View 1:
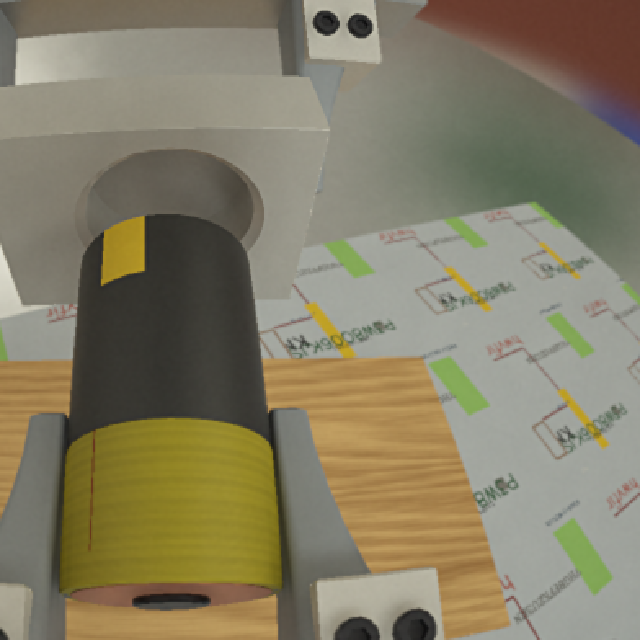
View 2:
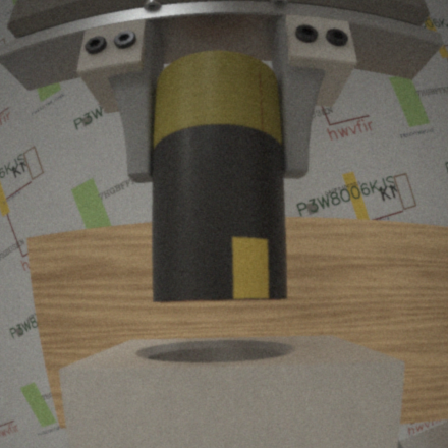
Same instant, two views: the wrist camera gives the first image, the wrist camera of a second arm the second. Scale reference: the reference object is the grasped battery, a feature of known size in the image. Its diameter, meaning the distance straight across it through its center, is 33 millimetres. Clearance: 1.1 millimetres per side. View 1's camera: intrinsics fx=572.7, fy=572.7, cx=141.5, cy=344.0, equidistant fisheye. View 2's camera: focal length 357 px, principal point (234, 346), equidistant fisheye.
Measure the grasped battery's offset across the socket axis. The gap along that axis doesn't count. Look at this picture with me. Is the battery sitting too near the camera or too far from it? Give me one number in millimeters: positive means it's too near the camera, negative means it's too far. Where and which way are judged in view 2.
-1.9 mm
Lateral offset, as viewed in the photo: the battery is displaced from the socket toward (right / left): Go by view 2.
Right
